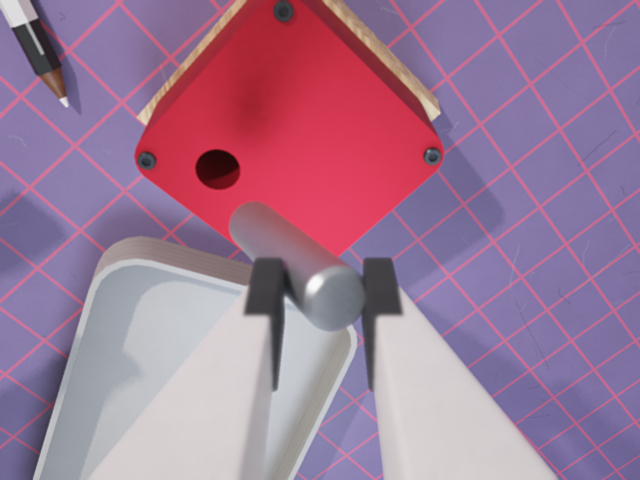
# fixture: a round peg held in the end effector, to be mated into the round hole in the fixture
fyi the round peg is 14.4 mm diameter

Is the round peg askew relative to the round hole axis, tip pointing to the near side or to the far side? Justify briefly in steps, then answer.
Tip at (252, 224)
50 mm back along its center line: (313, 278)
If it were straight, that would be at (243, 334)
The difference has a component of 52.8 px to the near side
At about 3.54 px/mm, that's 52.8 / 3.54 = 14.9 mm
Its tail end leans asin(14.9 / 50) = 17° that way, so its tip points to the far side
Final answer: Far side
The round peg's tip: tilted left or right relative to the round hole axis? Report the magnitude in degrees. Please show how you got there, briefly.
Tip at (252, 224)
50 mm back along its center line: (313, 278)
If it were straight, that would be at (243, 334)
The difference has a component of 60.2 px right
At about 4.39 px/mm, that's 60.2 / 4.39 = 13.7 mm
Its tail end leans asin(13.7 / 50) = 16° that way, so its tip points left
Final answer: Left, 16°
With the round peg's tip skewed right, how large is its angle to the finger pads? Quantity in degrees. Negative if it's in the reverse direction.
-22
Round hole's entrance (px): (217, 169)
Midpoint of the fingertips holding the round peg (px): (323, 291)
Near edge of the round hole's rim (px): (220, 149)
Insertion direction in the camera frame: [-0.05, -0.53, 0.85]
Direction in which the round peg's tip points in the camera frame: [-0.37, -0.27, 0.89]
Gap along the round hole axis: 28.1 mm
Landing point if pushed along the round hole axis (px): (255, 181)
